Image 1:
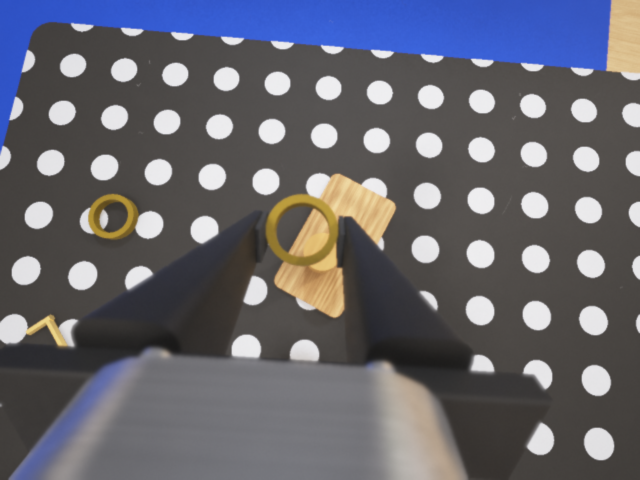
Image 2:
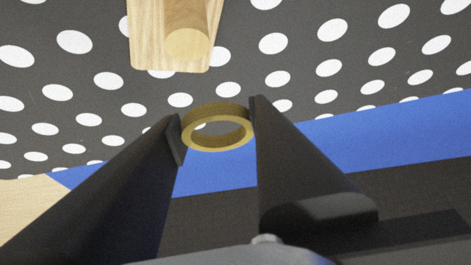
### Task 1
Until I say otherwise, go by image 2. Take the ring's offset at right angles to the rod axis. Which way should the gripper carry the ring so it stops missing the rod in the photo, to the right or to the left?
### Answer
It should carry it to the left.
